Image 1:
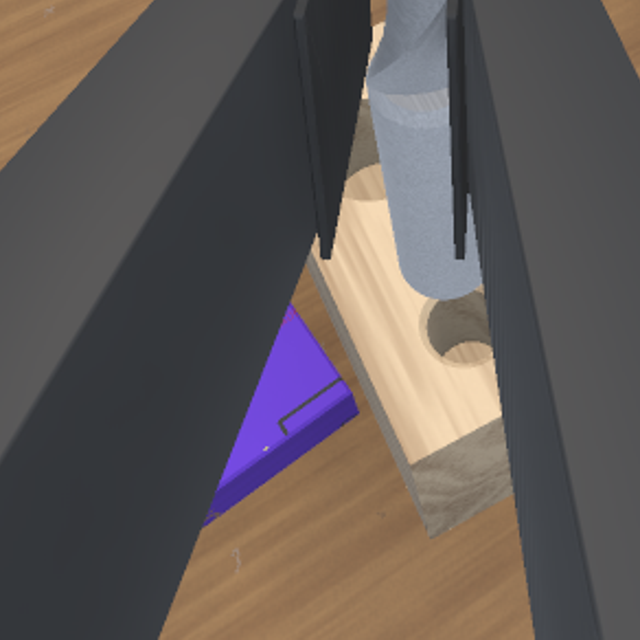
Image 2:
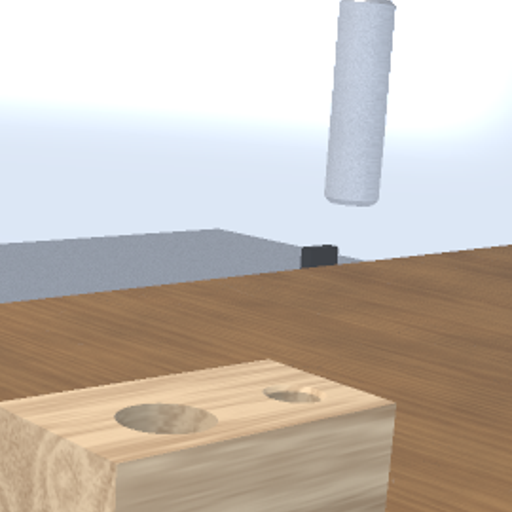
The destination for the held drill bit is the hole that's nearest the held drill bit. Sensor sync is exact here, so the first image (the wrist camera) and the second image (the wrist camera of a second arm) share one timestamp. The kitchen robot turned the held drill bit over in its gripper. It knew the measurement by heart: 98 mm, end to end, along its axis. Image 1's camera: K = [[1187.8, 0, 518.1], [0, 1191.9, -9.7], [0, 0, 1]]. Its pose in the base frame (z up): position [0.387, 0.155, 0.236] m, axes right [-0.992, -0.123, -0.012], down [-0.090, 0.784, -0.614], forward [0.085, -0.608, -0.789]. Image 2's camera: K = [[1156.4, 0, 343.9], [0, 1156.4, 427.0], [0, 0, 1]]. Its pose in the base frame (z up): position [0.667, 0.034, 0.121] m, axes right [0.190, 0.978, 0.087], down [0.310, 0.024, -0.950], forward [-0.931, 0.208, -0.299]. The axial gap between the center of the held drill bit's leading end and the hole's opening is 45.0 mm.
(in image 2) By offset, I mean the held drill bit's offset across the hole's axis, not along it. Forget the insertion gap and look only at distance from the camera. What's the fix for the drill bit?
Move it toward the camera.

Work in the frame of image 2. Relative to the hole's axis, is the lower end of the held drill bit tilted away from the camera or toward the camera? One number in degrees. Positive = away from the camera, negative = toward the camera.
-1
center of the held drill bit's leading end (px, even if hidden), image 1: (446, 258)
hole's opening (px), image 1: (464, 323)
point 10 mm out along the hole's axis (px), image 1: (461, 298)
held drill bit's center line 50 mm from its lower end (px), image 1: (421, 35)
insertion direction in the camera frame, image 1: [0.01, 0.61, 0.79]
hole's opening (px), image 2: (294, 393)
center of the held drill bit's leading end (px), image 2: (350, 203)
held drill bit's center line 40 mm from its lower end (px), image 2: (366, 17)
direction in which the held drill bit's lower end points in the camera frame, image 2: [-0.08, 0.95, 0.29]
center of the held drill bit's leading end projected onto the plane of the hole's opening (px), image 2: (334, 393)
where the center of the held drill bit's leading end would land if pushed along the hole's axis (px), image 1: (462, 381)

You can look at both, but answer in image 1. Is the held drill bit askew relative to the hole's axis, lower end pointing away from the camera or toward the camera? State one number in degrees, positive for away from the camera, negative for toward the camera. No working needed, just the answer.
0
